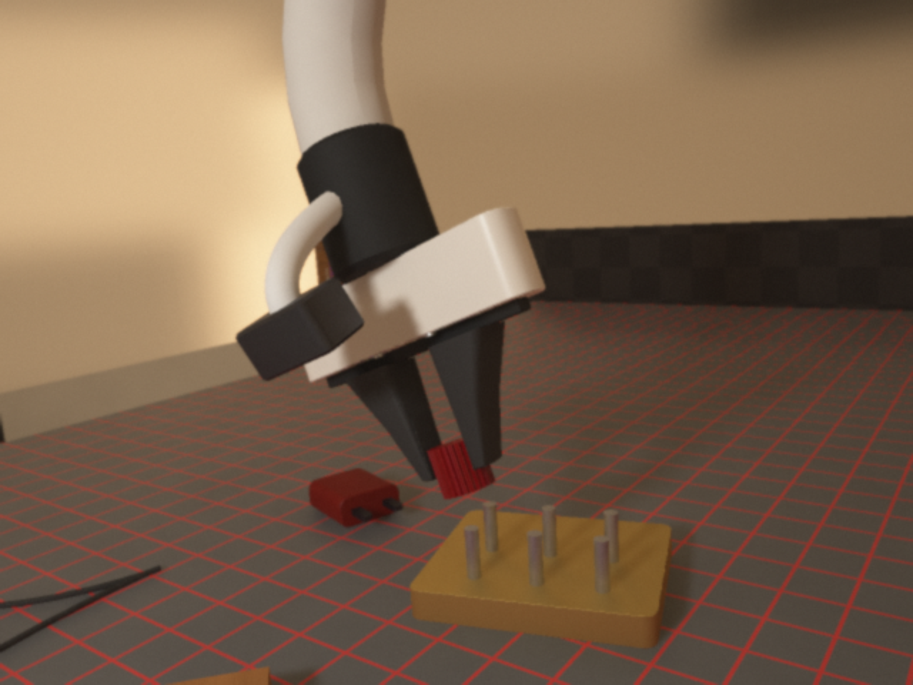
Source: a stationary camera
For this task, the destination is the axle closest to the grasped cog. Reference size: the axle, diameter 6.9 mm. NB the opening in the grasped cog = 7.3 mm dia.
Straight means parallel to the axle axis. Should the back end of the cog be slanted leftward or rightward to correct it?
It should be slanted rightward.
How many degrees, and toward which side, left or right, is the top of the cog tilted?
16 degrees, left
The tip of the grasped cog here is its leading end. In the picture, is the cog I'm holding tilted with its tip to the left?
No
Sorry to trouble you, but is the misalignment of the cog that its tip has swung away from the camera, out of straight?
No
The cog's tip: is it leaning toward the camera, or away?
toward
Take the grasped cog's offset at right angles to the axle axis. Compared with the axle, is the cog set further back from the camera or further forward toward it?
Further forward
